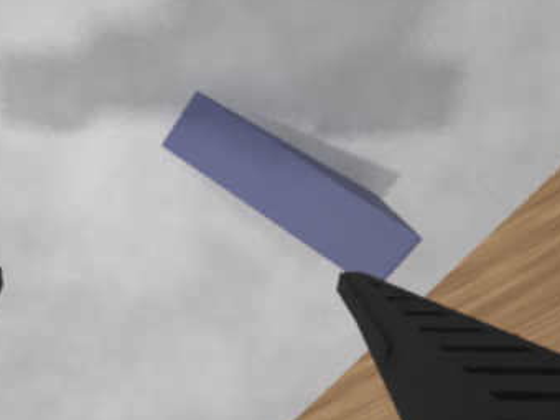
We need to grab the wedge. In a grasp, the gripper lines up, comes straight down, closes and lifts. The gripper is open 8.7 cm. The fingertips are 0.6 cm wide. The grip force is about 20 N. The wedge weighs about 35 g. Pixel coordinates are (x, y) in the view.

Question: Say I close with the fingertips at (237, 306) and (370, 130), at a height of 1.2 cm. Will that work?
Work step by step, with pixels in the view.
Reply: Way in: clear.
The fingers overlap it by 1.4 cm from their tips.
Width at the pads: 2.4 cm
Once gripped, the pads press on it head-on.
Weight: about 35 g
Center of mass: (305, 196), 0.5 cm horizontally from the middle of where it's gripped
The pads can hold that.
Answer: Yes.
